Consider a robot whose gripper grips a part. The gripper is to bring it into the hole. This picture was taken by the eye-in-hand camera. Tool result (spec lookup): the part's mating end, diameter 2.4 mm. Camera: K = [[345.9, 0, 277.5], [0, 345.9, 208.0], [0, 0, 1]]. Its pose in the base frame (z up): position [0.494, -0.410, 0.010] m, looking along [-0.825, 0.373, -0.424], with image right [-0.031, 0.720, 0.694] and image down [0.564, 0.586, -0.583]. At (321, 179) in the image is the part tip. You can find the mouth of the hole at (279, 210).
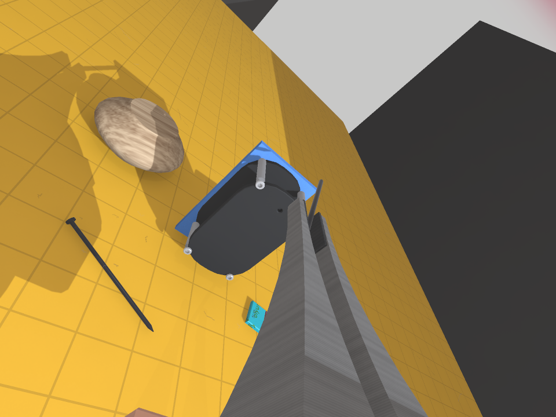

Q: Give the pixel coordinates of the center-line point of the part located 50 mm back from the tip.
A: (310, 216)
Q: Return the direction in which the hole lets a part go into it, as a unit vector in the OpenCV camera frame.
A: [0.00, -0.58, 0.81]
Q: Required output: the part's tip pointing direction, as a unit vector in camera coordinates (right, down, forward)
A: [0.21, -0.39, 0.90]
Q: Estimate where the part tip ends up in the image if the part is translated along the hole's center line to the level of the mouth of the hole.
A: (321, 179)
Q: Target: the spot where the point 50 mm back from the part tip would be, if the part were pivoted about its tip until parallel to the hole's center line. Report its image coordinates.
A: (333, 238)
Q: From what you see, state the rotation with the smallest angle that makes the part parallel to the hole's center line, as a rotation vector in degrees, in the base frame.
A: [0, 0, 17]
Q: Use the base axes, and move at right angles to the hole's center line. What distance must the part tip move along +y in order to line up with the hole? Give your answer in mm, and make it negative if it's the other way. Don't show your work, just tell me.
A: -1.8
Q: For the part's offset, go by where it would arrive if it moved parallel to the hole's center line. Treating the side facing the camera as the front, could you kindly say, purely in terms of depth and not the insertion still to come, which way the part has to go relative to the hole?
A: Toward the back
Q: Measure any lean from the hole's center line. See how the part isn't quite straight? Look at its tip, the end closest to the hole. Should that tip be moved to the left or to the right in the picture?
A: Left
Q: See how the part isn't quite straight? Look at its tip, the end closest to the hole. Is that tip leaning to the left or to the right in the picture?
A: Right
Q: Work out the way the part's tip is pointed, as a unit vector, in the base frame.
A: [-0.97, 0.25, -0.01]
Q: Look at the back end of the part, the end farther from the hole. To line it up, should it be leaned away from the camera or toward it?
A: Away
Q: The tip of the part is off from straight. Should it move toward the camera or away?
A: toward
